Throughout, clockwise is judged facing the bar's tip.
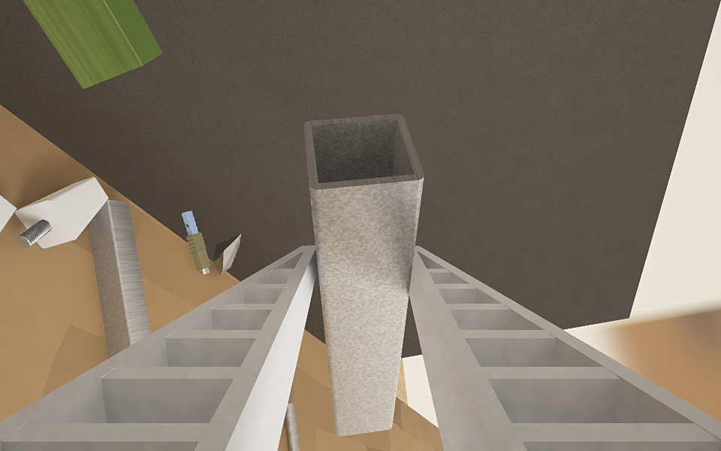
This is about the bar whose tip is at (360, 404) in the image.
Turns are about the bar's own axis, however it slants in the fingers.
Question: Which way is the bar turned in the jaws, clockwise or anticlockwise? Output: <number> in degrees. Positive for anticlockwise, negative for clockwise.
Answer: -8
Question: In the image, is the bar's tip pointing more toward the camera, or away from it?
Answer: away
